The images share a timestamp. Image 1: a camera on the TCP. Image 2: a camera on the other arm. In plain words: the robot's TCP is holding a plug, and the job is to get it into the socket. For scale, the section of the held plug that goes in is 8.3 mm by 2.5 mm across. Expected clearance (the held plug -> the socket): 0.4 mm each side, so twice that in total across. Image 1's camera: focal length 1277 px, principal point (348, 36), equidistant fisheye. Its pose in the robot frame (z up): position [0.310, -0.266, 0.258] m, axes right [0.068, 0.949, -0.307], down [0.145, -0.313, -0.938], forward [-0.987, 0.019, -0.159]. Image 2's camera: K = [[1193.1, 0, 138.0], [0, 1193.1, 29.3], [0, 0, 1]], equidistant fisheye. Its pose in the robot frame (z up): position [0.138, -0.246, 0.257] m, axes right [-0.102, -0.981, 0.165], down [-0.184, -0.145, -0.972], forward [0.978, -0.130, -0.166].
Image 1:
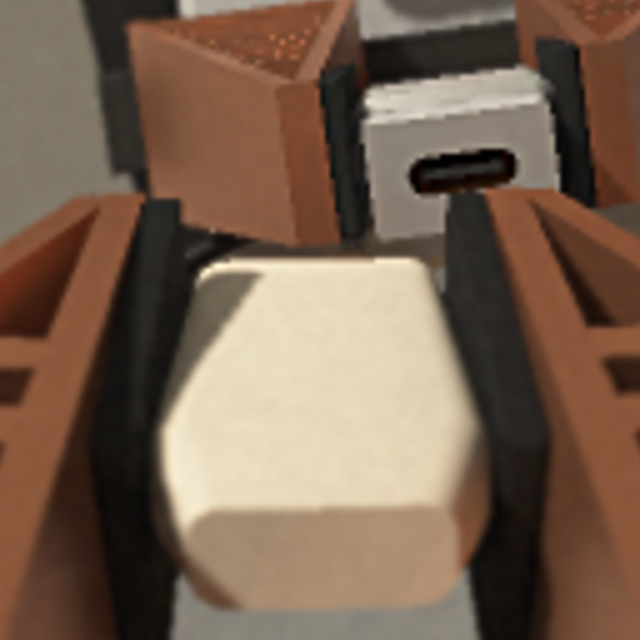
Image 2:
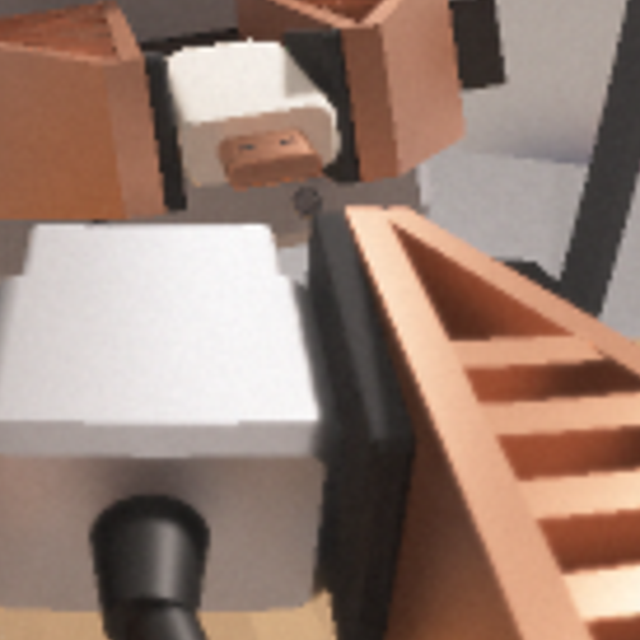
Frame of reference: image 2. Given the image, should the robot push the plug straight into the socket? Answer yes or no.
No. Swing the plug's rear end 5° right and 5° towards the camera, pivoting on its tip. Turn it 7° counterclockwise, as seen from its rear end. Move the plug 10 mm left and 3 mm towards the camera. Then push it straight in.
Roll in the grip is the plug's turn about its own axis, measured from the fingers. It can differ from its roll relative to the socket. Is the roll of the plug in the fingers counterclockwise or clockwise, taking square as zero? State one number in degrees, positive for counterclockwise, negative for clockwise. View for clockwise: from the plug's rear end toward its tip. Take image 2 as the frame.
0
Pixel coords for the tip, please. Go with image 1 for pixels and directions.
(315, 274)
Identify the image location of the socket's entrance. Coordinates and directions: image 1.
(463, 171)
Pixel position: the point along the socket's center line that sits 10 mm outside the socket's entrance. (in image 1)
(466, 190)
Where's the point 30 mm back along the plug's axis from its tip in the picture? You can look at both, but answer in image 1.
(320, 483)
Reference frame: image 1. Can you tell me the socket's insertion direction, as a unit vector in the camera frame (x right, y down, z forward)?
[0.06, -0.04, 1.00]
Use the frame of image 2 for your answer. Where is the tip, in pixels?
(275, 170)
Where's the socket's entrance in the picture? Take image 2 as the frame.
(150, 291)
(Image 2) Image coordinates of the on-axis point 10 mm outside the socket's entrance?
(150, 221)
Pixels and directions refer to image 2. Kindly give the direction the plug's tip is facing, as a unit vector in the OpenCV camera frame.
[0.07, 0.22, -0.97]
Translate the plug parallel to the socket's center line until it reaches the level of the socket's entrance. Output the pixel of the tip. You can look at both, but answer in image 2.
(308, 316)
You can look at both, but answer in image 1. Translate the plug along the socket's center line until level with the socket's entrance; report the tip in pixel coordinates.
(340, 212)
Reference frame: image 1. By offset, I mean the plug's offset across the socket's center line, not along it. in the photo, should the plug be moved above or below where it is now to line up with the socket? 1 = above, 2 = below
1
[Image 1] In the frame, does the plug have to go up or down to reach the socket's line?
It has to go up in the frame.
